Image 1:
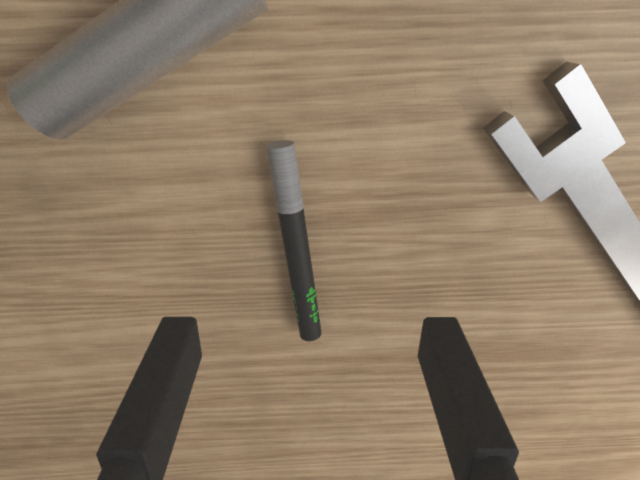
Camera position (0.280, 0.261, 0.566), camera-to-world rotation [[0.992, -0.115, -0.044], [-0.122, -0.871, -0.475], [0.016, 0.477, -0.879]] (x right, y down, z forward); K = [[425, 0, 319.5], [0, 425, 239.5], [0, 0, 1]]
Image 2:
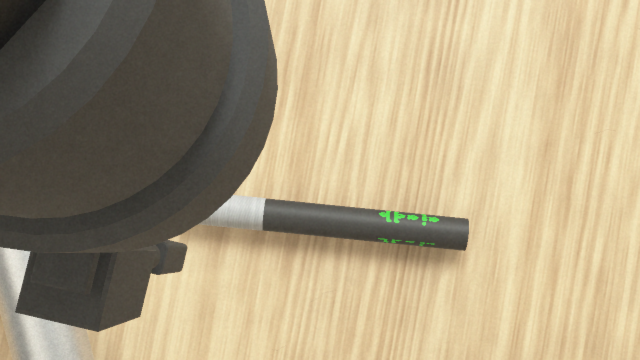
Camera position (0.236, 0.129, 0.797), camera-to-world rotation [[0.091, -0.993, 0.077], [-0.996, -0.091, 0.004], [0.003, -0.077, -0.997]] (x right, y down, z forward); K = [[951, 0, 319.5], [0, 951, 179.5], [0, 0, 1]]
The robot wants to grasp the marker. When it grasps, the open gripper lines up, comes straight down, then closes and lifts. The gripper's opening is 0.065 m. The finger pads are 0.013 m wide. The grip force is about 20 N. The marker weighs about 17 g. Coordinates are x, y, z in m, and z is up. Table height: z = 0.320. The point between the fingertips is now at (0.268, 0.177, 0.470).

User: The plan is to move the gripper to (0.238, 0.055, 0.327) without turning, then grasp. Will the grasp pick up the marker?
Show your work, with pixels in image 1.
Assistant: Open fingertips: (247, 336) and (337, 336)
Their height above the table: 0.007 m
Way in: clear.
The fingers overlap it by 0.009 m from their tips.
Width at the pads: 0.015 m
Once gripped, the pads press on it head-on.
Weight: about 17 g
Center of mass: (297, 250), 0.070 m horizontally from the middle of where it's gripped
The pads can hold that.
Answer: Yes

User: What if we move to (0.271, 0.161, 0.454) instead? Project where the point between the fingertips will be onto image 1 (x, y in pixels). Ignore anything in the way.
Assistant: (324, 340)

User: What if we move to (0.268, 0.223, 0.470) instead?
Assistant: (285, 193)
